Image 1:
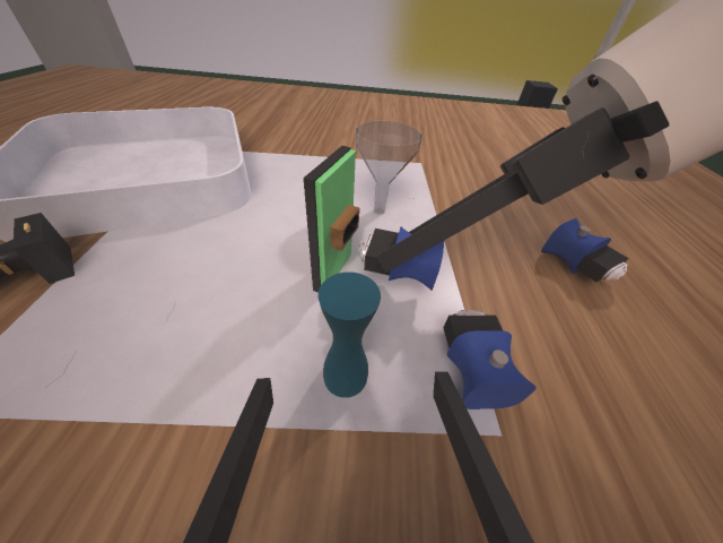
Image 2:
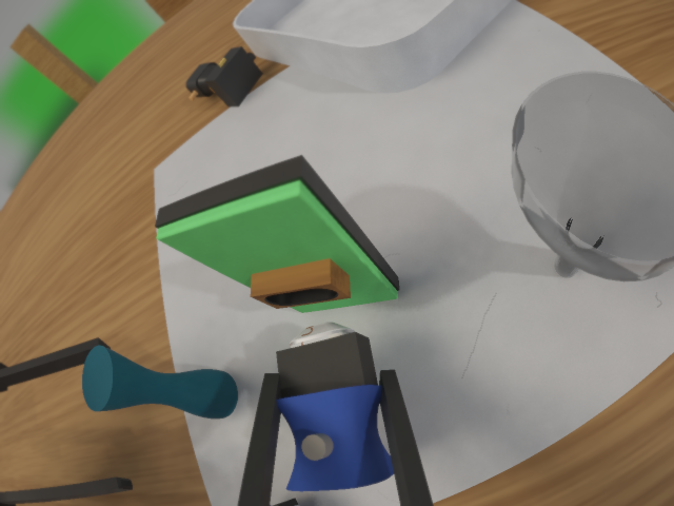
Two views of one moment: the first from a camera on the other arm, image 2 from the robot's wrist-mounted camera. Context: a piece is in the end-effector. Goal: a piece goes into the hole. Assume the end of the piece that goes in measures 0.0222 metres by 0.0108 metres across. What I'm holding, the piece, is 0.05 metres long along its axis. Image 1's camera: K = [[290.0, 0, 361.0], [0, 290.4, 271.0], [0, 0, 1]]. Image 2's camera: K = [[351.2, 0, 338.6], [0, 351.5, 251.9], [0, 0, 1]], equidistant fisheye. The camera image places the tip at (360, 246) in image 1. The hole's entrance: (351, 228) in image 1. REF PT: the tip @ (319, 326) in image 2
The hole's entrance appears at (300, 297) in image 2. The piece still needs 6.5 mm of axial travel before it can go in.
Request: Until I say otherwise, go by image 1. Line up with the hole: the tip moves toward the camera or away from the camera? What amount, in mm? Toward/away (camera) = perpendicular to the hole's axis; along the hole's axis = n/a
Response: toward, 8.1 mm
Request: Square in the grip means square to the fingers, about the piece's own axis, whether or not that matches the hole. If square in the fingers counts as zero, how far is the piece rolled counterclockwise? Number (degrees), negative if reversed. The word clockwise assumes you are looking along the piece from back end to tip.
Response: +25.2
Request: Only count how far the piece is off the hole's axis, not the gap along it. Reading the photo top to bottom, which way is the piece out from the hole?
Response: Toward the bottom
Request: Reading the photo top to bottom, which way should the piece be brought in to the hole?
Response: Toward the top
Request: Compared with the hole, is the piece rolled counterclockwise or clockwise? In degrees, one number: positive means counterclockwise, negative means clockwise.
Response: +1.0
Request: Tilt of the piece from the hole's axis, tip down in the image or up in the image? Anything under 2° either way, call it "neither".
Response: down
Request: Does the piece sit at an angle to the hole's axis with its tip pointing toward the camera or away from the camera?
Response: toward
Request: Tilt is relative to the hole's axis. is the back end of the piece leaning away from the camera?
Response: yes
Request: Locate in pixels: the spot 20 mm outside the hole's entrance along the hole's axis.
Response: (381, 238)
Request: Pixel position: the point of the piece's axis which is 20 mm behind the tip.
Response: (390, 252)
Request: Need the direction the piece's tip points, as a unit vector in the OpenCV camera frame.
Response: [-0.97, -0.22, 0.13]
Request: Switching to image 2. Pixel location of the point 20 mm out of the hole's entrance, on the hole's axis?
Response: (301, 364)
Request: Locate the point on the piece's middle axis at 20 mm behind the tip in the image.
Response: (329, 387)
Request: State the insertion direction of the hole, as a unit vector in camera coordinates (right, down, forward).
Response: [-0.04, -0.91, 0.41]
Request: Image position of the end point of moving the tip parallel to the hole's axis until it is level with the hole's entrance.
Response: (319, 307)
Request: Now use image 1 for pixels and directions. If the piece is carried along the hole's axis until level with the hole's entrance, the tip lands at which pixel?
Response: (350, 243)
